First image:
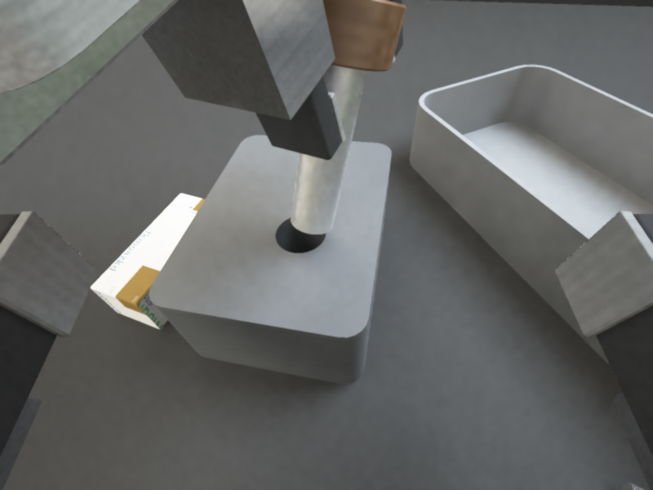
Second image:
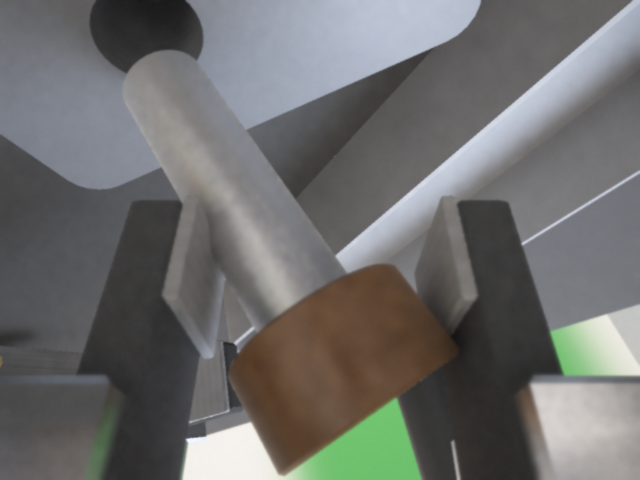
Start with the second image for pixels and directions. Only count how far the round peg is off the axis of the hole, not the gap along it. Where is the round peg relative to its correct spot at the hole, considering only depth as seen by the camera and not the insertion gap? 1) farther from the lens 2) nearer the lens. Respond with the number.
1
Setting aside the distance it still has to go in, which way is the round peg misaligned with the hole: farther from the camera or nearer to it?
Farther
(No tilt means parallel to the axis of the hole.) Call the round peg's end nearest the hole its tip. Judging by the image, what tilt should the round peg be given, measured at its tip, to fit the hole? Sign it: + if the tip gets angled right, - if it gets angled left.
19°
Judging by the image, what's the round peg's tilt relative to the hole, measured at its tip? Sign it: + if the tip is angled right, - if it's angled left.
-19°
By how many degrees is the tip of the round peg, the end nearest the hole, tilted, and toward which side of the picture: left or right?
19° to the left
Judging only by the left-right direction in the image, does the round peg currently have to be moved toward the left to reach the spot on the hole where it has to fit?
Yes
